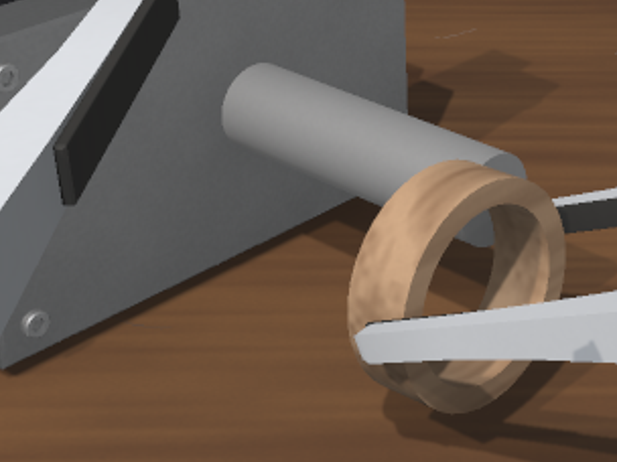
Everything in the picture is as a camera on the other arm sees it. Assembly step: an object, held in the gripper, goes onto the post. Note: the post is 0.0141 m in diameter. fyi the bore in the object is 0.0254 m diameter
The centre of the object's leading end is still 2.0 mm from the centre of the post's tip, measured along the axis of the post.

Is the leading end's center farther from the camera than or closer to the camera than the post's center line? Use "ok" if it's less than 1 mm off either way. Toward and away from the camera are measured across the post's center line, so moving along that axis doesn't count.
closer
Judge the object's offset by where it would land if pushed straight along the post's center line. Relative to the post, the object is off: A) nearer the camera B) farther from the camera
A
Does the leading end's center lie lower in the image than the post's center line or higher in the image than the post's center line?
lower
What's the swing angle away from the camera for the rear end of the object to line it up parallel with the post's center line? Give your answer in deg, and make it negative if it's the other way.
1.4
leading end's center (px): (432, 274)
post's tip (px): (494, 200)
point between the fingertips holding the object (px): (445, 278)
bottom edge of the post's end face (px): (475, 246)
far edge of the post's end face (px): (520, 212)
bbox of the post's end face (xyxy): [461, 153, 526, 247]
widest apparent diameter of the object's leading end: 241 px
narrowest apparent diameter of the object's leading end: 148 px
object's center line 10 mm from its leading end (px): (487, 295)
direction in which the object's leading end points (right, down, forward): [-0.79, -0.20, 0.58]
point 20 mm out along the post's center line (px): (604, 244)
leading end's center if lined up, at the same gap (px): (505, 204)
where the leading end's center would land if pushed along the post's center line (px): (422, 269)
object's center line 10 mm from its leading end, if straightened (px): (487, 298)
